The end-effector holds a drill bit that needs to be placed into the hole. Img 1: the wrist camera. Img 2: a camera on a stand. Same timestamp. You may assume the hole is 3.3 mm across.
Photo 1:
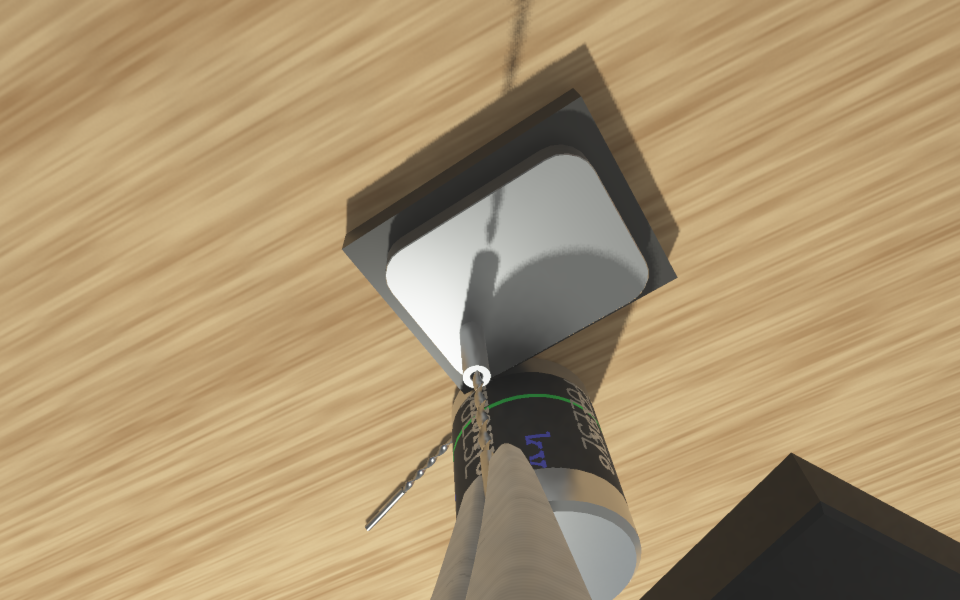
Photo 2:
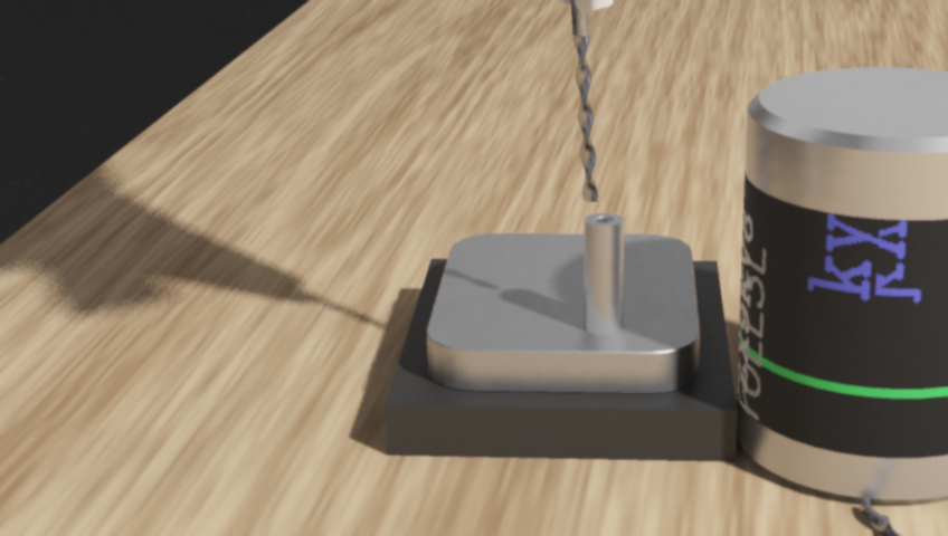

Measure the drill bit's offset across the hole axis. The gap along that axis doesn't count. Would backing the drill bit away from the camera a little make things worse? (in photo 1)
No
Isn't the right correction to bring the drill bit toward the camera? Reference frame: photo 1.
No
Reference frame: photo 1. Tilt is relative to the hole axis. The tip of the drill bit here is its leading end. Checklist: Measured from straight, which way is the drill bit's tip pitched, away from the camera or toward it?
The tip is pitched 4° away from the camera.
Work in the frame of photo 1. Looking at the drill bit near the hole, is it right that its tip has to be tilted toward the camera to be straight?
Yes
